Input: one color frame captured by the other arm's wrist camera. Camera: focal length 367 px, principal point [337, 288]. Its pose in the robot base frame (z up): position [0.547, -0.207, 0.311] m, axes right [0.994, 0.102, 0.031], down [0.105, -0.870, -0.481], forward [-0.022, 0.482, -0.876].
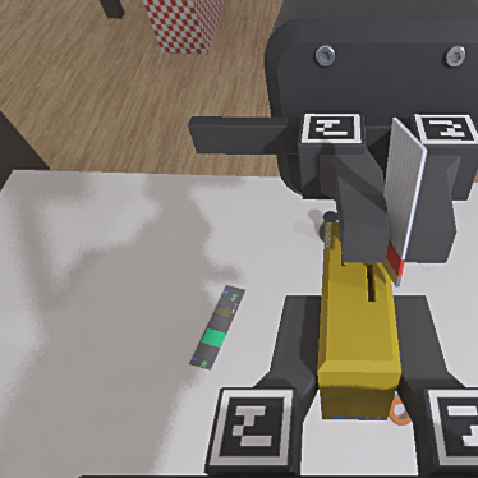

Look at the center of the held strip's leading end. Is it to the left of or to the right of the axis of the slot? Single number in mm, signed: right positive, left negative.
3.9
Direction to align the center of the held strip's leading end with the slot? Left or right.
left
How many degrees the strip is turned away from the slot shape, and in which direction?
21° counterclockwise
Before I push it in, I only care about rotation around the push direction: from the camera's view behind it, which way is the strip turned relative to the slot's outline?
Counterclockwise
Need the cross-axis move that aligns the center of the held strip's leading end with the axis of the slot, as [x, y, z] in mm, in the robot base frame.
[-4.1, -2.4, 0.2]
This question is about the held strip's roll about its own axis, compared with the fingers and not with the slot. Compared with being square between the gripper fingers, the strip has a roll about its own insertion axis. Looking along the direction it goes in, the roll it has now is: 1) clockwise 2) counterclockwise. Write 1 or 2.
2
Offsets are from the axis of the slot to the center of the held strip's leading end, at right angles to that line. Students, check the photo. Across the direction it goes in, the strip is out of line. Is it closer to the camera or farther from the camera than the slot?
Farther
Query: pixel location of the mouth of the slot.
[370, 281]
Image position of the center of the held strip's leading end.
[387, 269]
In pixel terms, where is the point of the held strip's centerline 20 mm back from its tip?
[397, 208]
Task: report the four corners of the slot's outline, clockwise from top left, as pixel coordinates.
[366, 263], [372, 263], [374, 301], [368, 300]
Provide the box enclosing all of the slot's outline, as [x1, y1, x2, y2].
[366, 263, 374, 301]
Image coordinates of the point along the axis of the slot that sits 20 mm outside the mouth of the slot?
[376, 222]
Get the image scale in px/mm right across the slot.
3.8
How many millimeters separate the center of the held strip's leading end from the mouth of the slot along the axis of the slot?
2.2 mm
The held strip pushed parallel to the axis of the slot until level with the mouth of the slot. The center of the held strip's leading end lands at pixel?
[386, 275]
